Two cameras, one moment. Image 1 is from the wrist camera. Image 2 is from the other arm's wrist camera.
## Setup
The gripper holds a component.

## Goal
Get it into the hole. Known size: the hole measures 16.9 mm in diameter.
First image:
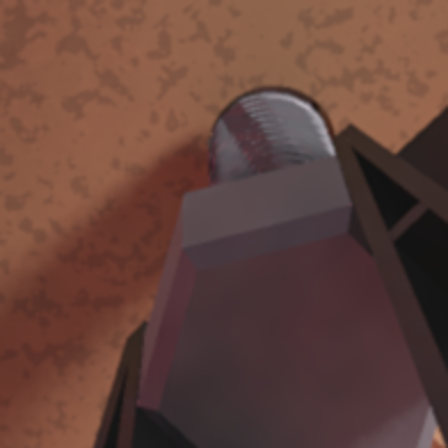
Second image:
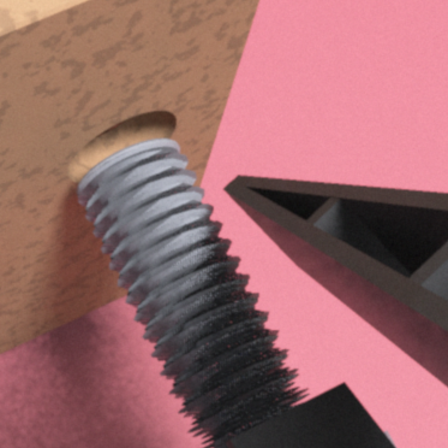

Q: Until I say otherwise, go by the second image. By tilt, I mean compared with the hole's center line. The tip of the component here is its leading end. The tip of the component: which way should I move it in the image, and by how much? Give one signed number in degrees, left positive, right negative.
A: 3°
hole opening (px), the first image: (272, 148)
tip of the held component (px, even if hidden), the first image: (269, 150)
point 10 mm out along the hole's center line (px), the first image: (280, 174)
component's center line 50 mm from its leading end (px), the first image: (298, 329)
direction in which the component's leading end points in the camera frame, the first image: [-0.02, -0.15, 0.99]
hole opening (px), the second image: (122, 148)
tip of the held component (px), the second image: (126, 167)
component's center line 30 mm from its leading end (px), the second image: (228, 371)
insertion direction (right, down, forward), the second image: [-0.42, -0.81, 0.41]
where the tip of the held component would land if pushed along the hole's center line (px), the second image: (116, 150)
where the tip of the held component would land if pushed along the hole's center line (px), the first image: (267, 143)

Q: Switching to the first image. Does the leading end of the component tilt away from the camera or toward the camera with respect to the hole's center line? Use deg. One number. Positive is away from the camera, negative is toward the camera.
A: 1
